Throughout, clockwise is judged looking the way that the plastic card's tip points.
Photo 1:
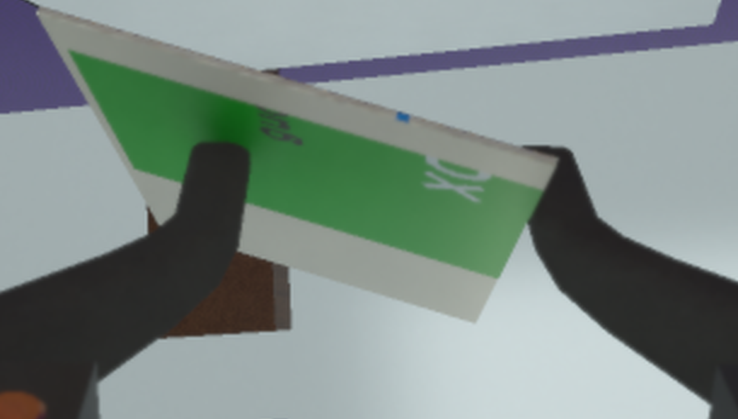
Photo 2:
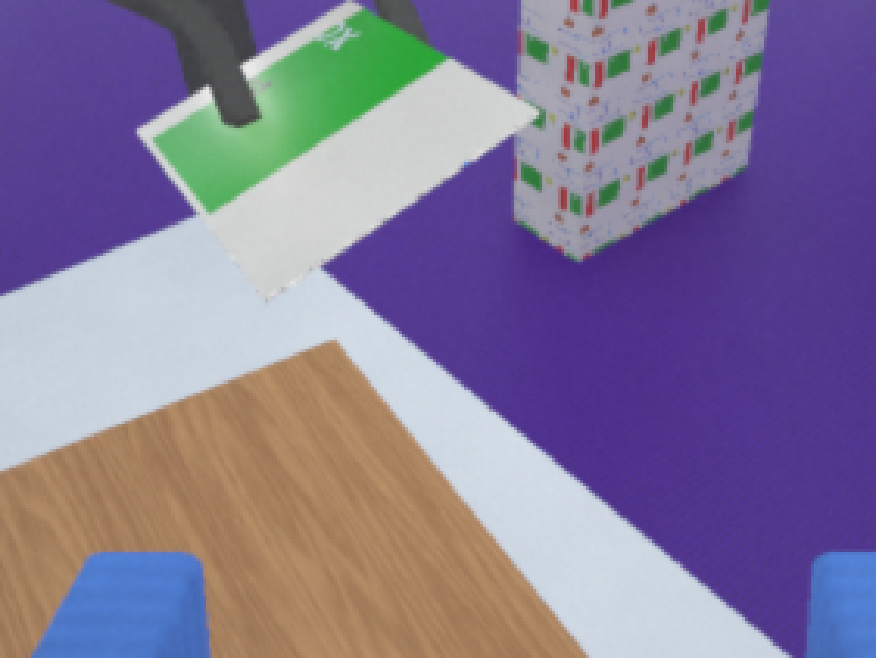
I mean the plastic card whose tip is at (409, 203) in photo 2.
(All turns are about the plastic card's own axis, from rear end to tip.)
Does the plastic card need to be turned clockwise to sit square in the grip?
No
